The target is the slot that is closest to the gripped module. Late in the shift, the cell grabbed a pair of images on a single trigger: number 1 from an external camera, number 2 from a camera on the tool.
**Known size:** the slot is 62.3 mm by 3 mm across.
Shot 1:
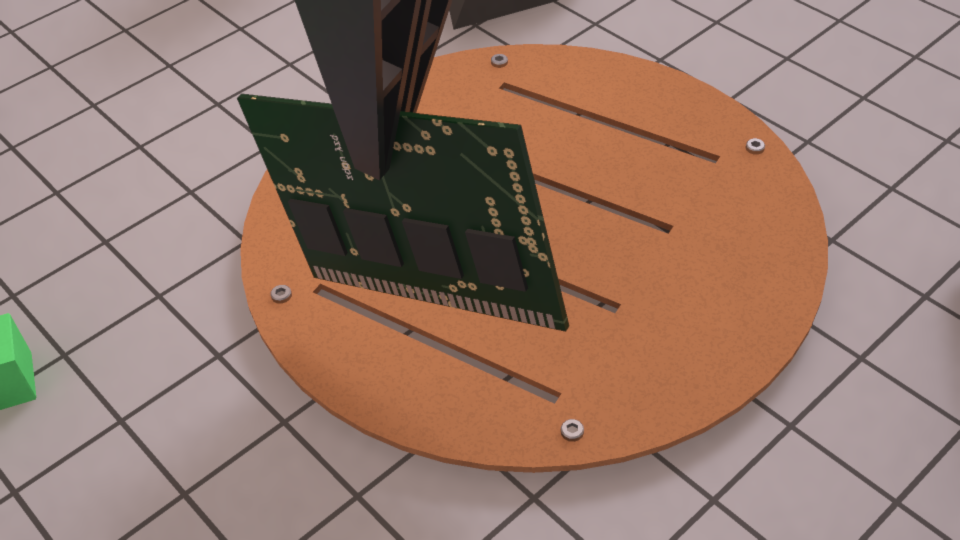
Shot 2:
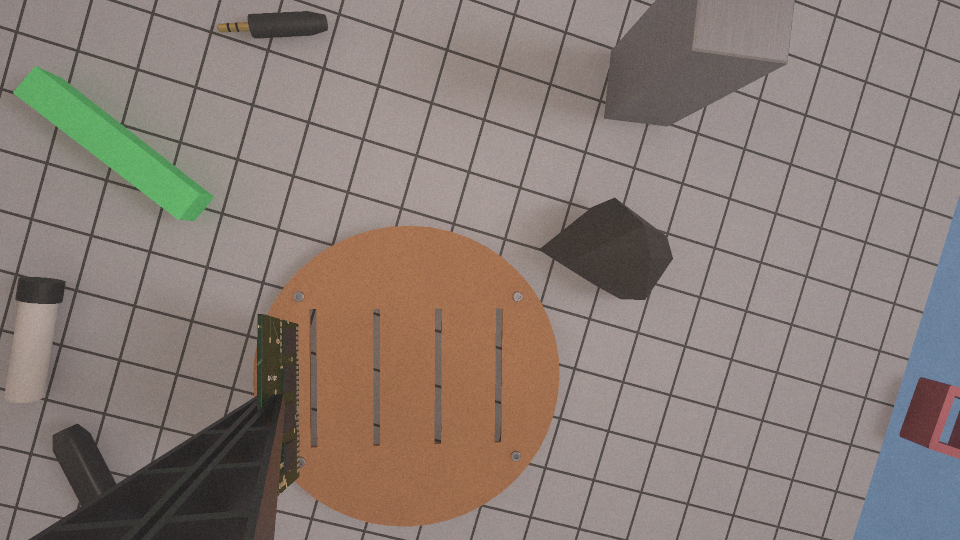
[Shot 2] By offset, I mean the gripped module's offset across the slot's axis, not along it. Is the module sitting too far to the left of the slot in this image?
Yes
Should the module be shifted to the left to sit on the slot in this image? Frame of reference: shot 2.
No
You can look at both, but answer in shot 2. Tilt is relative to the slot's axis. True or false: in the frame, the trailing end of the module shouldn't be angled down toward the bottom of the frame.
False
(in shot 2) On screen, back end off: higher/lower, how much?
Higher, 13°
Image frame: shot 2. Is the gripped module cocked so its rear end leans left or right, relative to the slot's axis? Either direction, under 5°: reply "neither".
neither
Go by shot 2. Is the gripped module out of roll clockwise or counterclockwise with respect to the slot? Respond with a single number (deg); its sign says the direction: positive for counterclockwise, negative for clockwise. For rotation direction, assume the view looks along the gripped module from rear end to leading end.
3
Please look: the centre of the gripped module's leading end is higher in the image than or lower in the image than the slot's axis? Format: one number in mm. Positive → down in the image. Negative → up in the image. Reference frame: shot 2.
3.5
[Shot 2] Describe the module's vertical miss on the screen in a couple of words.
Too far down
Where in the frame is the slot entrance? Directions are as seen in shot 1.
(431, 340)
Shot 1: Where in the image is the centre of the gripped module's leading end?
(433, 301)
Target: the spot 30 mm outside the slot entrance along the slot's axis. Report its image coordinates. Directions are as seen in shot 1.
(420, 245)
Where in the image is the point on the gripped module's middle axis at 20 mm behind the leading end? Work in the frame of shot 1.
(407, 224)
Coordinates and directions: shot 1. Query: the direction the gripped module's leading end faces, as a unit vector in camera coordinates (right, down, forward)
[0.23, 0.74, 0.63]
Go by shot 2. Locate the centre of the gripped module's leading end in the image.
(297, 398)
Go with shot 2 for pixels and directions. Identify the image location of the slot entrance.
(313, 378)
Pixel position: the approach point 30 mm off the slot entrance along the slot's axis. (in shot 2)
(294, 399)
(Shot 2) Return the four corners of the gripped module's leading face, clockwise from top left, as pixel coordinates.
(294, 326), (298, 326), (299, 473), (295, 474)
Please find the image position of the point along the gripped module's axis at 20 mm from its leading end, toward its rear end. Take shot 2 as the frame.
(283, 402)
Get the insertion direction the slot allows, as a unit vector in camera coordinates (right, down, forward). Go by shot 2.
[-0.09, -0.05, 1.00]
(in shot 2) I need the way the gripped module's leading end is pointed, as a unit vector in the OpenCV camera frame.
[-0.10, 0.18, 0.98]
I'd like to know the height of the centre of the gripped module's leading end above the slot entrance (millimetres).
17.5
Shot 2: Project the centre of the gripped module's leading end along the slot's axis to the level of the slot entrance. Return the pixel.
(308, 386)
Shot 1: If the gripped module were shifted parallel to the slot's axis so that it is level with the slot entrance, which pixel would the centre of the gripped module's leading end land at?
(439, 354)
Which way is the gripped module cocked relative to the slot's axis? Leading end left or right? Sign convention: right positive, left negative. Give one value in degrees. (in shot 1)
10
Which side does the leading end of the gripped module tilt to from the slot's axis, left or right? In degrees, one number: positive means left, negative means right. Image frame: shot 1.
-10
